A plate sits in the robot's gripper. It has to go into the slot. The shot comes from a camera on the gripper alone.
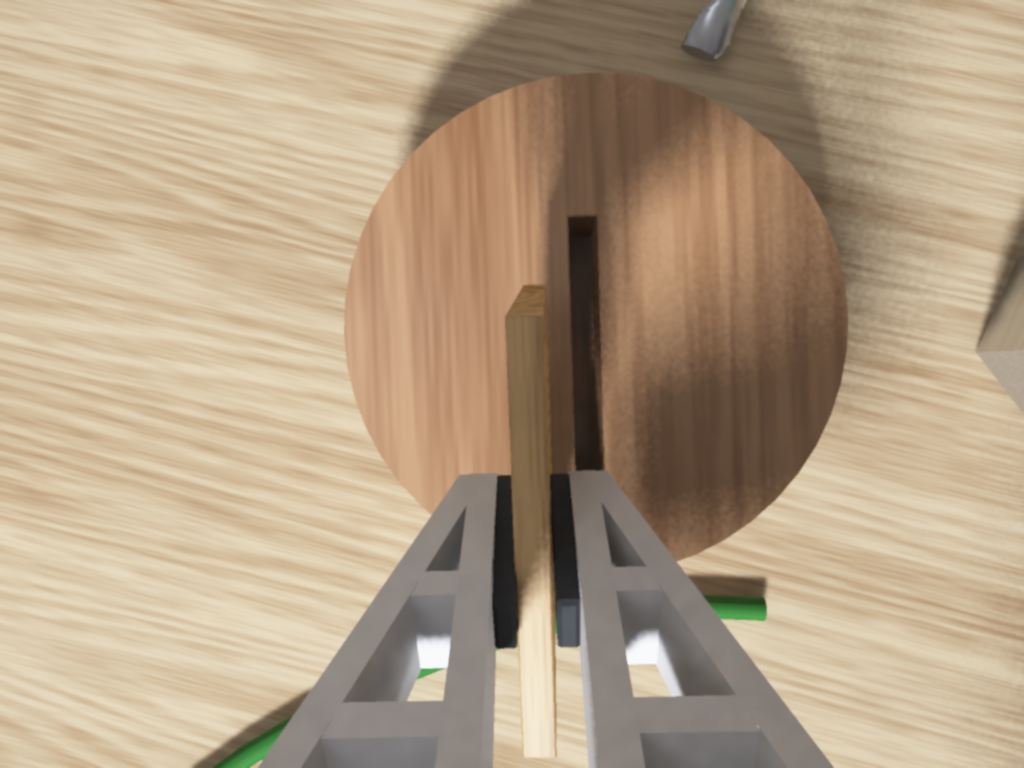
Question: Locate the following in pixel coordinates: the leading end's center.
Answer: (539, 426)
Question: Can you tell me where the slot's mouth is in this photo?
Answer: (586, 353)
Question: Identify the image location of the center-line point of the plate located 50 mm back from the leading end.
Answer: (533, 531)
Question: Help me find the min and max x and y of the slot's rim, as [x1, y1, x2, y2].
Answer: [568, 215, 605, 489]
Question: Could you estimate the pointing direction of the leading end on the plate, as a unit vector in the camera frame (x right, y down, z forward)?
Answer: [0.05, -0.18, 0.98]
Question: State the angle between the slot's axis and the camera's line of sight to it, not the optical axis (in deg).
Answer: 3°
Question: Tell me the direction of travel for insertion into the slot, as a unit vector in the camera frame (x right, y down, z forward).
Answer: [0.05, -0.01, 1.00]
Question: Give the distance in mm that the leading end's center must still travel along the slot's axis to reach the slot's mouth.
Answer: Unclear when looking along the axis: about 2 to 18 mm. A look from the side would settle it.
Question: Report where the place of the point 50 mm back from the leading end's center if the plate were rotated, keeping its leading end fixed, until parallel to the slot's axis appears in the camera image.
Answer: (532, 457)
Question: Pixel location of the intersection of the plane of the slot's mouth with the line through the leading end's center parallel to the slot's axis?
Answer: (540, 422)
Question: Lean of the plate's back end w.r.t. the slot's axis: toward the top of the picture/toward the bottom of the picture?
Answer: down
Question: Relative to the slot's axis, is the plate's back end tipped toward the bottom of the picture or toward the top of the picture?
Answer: down
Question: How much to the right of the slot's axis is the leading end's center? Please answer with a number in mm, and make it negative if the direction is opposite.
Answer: -8.6
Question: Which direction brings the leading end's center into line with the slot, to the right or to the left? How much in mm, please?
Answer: right, 8.6 mm
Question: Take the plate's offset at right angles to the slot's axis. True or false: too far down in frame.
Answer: True
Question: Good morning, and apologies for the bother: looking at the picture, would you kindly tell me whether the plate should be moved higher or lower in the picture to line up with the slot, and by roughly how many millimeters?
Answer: Higher, by 13.1 mm
